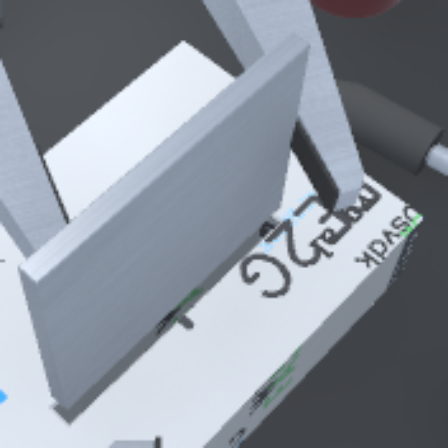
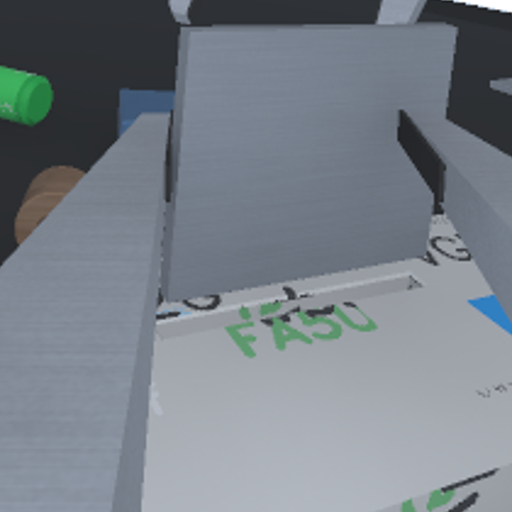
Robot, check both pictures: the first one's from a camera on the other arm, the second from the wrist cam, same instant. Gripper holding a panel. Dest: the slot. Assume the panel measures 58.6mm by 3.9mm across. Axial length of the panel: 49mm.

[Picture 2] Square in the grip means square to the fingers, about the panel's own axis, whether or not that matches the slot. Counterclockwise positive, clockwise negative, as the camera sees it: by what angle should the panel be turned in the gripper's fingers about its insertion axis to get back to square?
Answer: -24.9°
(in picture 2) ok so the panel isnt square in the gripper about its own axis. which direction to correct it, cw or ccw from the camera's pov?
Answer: cw
